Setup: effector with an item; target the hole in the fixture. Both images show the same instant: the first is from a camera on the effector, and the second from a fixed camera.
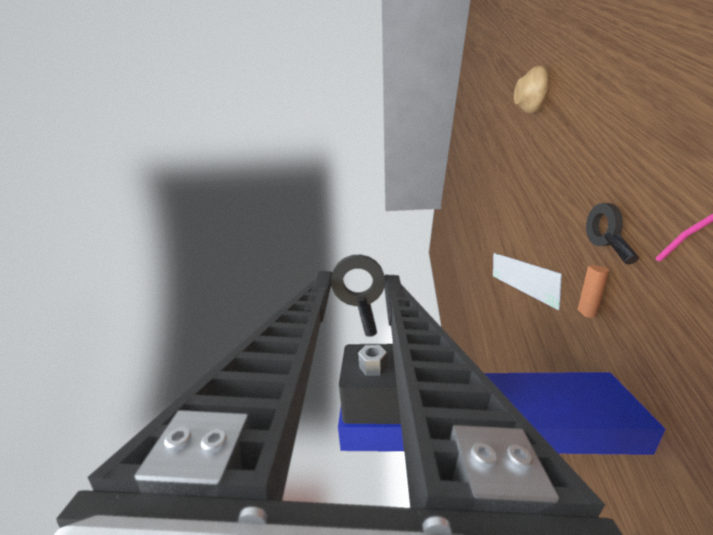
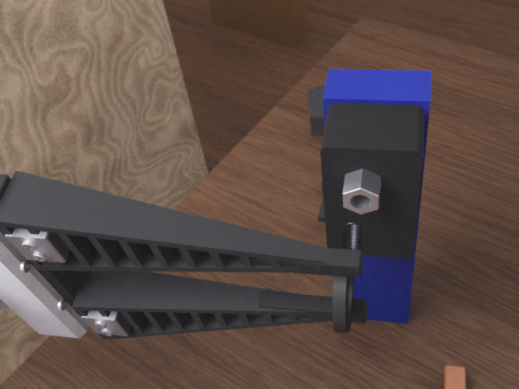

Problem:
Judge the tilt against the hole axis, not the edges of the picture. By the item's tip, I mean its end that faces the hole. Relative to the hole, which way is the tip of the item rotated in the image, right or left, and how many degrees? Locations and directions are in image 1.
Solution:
Right, 10 degrees
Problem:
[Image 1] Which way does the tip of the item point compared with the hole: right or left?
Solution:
Right
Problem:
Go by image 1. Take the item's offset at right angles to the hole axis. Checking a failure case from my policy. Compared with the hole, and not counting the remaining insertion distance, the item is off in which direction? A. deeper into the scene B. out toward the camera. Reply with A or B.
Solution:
B
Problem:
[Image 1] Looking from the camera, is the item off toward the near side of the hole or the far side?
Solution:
Near side
